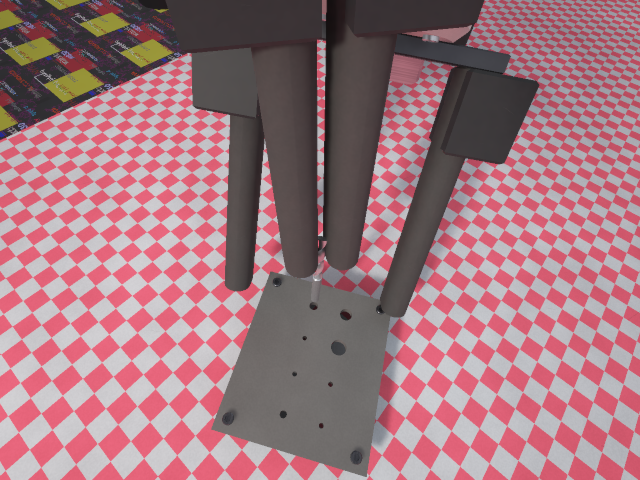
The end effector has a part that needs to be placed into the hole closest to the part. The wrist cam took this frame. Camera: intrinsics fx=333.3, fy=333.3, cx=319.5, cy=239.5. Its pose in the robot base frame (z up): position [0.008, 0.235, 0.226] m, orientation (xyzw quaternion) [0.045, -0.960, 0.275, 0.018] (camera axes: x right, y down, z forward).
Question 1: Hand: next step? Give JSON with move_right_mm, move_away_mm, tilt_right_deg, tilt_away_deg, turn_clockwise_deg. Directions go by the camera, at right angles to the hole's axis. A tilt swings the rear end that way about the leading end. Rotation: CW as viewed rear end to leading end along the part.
{"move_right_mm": -0.1, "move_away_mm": -0.1, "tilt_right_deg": 0, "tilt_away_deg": 0, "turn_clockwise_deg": 0}
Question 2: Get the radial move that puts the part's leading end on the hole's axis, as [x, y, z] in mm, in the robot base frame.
[0.1, 0.1, 0.0]
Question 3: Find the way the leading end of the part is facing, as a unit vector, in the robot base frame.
[0.00, 0.00, -1.00]
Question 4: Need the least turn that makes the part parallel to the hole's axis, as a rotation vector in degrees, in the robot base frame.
[0, 0, 0]
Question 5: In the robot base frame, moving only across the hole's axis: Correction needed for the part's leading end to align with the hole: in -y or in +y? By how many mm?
0.1 mm +y
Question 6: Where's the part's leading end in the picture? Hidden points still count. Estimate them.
[314, 298]
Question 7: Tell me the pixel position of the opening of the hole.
[313, 305]
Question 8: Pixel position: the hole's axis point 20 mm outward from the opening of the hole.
[315, 290]
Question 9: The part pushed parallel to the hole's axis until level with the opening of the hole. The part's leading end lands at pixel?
[314, 305]
